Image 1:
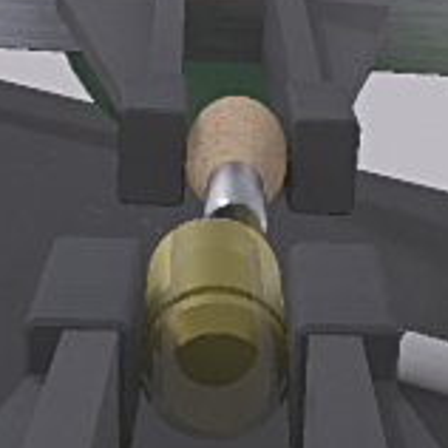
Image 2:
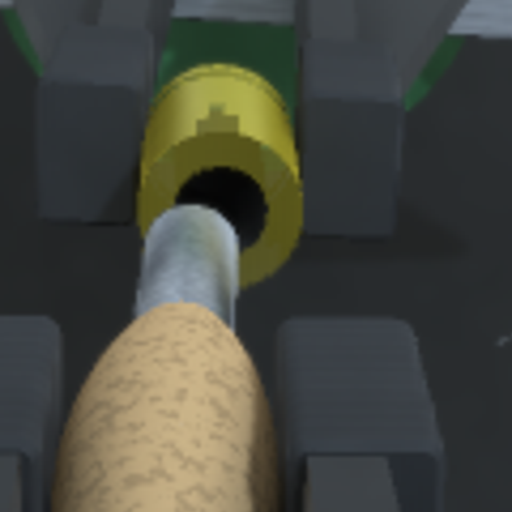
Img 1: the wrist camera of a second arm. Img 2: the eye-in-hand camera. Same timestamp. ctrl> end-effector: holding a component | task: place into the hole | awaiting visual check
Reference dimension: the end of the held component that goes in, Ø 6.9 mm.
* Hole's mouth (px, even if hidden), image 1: (213, 279)
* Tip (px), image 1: (234, 229)
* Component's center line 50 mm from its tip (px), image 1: (236, 134)
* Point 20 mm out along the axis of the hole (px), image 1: (211, 214)
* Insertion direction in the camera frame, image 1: [0.09, 0.36, -0.93]
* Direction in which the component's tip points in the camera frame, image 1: [0.06, 0.30, -0.95]
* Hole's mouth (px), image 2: (220, 212)
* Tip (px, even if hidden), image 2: (191, 244)
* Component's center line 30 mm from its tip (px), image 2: (173, 426)
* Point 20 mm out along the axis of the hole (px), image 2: (223, 295)
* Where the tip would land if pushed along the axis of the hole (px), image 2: (192, 197)
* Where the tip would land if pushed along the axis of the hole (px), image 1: (236, 269)
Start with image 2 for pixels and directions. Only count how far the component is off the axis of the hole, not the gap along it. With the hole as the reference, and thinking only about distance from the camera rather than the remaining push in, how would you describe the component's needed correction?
Further from the camera
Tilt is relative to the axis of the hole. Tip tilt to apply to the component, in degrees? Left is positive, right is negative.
+2°
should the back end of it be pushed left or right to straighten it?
right
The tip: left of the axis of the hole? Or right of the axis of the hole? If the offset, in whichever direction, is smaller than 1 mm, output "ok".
Left
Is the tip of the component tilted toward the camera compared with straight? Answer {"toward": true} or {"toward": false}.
{"toward": true}
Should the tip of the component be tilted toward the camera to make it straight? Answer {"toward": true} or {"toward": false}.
{"toward": false}
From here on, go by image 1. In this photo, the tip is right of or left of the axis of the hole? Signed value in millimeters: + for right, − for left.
2.4
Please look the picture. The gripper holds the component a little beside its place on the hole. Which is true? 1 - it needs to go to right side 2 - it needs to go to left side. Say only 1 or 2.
2
